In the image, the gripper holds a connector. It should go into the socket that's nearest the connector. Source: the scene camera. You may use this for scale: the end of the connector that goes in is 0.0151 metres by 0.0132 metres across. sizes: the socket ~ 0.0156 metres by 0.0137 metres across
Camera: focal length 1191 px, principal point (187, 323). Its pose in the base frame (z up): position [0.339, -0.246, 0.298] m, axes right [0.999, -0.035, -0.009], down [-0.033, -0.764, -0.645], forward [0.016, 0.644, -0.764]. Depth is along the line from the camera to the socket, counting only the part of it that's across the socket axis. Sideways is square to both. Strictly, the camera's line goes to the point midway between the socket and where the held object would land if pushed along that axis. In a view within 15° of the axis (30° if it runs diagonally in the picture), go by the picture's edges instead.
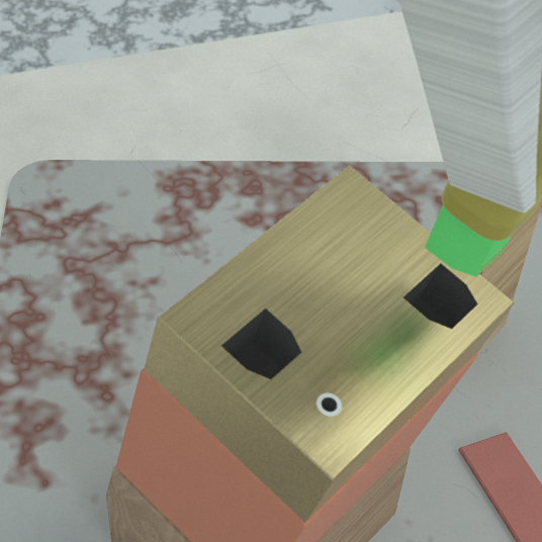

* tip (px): (466, 247)
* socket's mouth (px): (443, 298)
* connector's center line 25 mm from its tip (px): (499, 177)
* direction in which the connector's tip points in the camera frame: [-0.08, 0.53, 0.84]
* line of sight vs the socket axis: 38.4°
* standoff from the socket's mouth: 20 mm
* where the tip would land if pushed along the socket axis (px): (436, 294)
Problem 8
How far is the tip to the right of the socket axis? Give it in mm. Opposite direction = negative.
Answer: -2
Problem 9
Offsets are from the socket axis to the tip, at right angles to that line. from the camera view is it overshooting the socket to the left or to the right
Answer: to the left
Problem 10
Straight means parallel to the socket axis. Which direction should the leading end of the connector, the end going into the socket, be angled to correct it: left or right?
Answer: left
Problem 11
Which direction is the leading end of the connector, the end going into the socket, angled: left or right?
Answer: right
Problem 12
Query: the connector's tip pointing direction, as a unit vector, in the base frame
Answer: [-0.09, 0.14, -0.99]
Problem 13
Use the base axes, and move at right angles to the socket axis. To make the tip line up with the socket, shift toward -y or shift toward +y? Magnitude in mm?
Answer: 1 mm -y
